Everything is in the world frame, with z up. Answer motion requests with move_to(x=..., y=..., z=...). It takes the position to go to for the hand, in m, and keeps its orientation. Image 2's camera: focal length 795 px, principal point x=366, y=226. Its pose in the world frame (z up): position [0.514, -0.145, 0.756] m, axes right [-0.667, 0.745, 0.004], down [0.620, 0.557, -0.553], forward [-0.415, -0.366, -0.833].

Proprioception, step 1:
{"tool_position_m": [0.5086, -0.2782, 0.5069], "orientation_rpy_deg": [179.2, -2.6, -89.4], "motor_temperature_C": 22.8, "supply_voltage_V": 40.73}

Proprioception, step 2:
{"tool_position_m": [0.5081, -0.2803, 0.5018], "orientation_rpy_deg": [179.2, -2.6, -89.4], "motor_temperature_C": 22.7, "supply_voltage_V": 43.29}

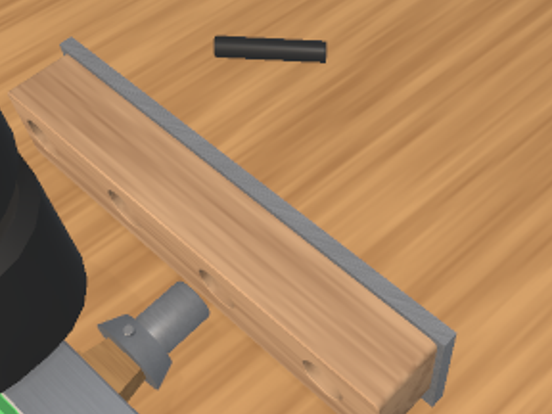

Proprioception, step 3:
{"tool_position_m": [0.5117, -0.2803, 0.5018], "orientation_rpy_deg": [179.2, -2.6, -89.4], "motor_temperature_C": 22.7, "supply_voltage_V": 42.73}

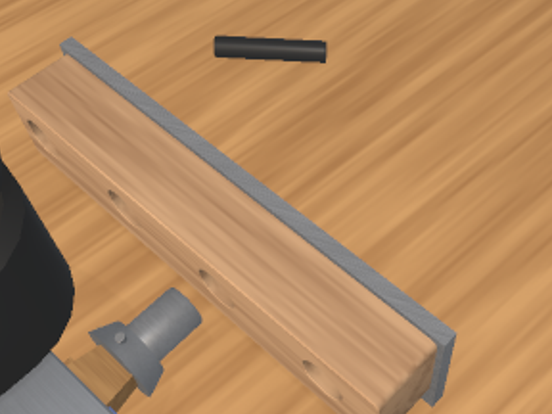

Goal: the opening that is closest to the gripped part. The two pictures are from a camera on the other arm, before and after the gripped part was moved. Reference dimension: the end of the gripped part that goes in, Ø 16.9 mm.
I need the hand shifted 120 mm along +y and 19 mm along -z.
move_to(x=0.5117, y=-0.1603, z=0.4828)
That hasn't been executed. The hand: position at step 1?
[0.5086, -0.2782, 0.5069]
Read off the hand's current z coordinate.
0.5018
